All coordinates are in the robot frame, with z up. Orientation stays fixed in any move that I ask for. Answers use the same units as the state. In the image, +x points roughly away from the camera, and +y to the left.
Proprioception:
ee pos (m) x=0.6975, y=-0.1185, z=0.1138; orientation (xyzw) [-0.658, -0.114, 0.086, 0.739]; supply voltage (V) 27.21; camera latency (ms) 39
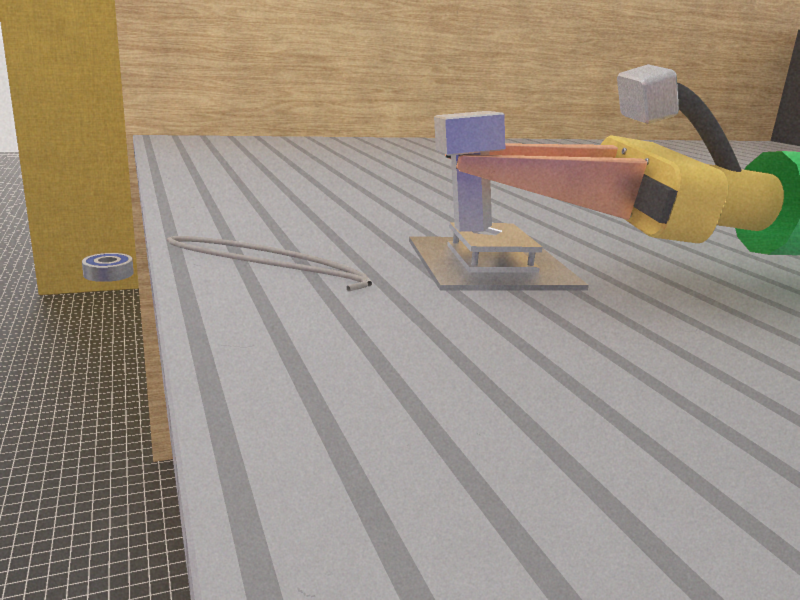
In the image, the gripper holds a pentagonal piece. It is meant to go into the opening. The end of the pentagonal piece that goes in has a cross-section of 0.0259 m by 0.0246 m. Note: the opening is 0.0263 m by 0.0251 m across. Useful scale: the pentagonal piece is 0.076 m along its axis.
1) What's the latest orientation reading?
[-0.658, -0.114, 0.086, 0.739]

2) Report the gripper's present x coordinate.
0.6975 m
